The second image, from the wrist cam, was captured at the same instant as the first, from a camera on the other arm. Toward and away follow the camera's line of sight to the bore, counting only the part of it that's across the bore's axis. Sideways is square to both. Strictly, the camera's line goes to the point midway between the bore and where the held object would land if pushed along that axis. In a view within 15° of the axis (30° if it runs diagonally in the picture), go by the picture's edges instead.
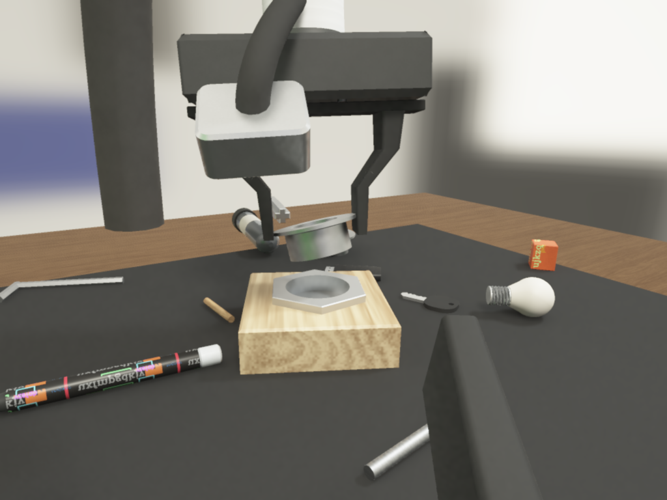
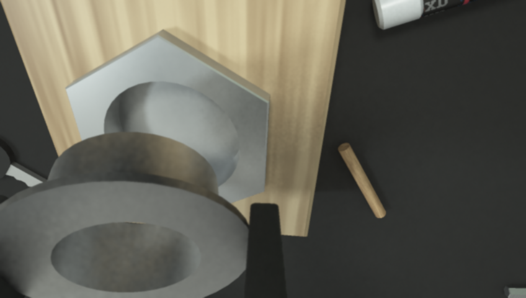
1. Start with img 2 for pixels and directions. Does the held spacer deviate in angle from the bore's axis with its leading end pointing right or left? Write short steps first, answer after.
Leading end at (138, 190)
10 mm back along its center line: (134, 224)
If it were straight, that would be at (123, 219)
The difference has a component of 12.3 px right
At about 4.55 px/mm, that's 12.3 / 4.55 = 2.7 mm
Its rear end leans asin(2.7 / 10) = 16° that way, so its leading end points left
Answer: Left
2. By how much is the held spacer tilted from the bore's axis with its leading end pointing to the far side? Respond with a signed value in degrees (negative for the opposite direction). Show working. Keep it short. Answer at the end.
Leading end at (138, 190)
10 mm back along its center line: (134, 224)
If it were straight, that would be at (123, 219)
The difference has a component of 1.3 px to the far side
At about 2.86 px/mm, that's 1.3 / 2.86 = 0.5 mm
Its rear end leans asin(0.5 / 10) = 3° that way, so its leading end points to the near side
Answer: -3
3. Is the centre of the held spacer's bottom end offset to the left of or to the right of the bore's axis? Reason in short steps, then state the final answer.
Leading end at (138, 190), bore at (172, 144)
Gap along the axis ≈ 22.3 mm
Pushed straight in, it lands at (165, 140)
Its miss has a component of 8.2 px left
Scale that way ≈ 3.44 px/mm
Offset = 8.2 / 3.44 = 2.4 mm
Answer: Left
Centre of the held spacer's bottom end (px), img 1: (321, 253)
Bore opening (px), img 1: (317, 286)
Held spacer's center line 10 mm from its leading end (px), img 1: (317, 237)
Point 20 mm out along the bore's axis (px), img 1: (317, 256)
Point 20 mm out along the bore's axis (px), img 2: (150, 188)
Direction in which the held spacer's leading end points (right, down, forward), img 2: [-0.14, -0.71, 0.69]
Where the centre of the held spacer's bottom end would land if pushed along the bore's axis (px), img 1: (320, 286)
